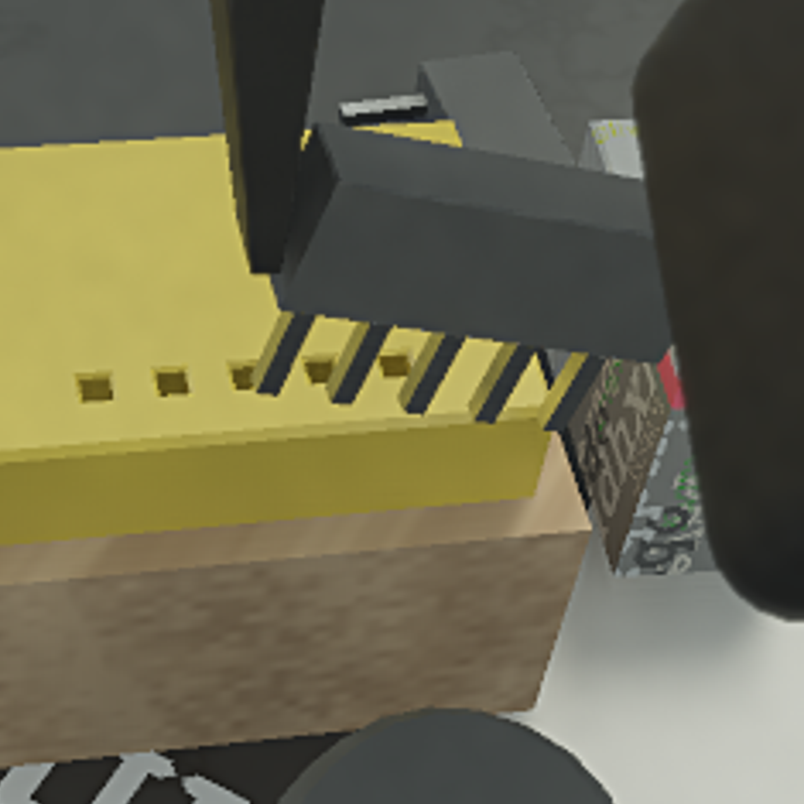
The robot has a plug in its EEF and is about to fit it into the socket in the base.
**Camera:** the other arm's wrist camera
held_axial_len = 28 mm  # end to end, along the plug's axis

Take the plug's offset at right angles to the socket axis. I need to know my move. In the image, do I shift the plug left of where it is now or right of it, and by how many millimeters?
Left of it, 16.9 mm
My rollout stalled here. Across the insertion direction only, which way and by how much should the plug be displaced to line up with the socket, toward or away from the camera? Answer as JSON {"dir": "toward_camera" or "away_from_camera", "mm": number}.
{"dir": "away_from_camera", "mm": 6.2}
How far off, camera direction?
6.2 mm too close to the camera.
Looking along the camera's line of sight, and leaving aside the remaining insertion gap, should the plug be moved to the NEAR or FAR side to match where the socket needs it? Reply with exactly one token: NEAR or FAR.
FAR
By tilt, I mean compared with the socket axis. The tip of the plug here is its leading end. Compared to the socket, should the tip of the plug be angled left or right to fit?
Right.
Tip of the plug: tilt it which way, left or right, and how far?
14.0° to the right
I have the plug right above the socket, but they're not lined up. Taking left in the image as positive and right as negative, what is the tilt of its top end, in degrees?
-14.0°
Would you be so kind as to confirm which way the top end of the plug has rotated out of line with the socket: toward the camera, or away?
Away
